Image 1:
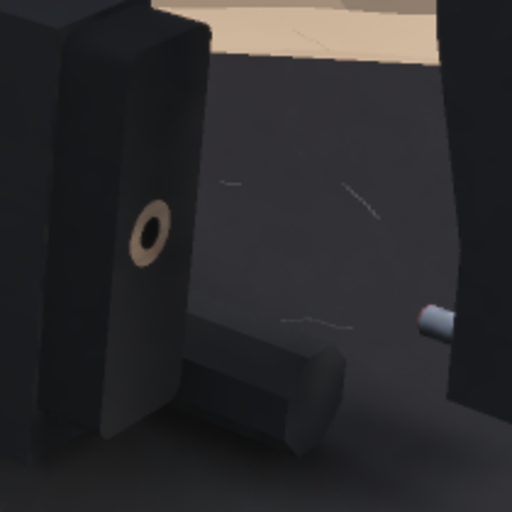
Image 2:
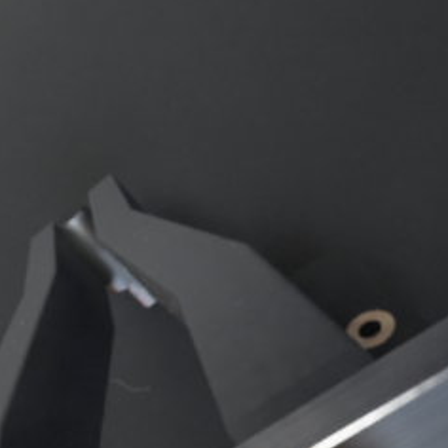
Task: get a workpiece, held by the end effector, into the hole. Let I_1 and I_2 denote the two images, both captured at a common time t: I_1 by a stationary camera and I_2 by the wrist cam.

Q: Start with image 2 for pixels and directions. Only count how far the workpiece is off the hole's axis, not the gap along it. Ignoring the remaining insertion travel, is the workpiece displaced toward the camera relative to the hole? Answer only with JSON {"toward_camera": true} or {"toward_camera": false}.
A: {"toward_camera": false}

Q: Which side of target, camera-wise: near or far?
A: Far.

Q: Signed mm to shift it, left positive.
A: -36.8 mm

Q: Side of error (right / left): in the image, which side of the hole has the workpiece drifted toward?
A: Left

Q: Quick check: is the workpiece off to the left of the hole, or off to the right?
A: It's off to the left.
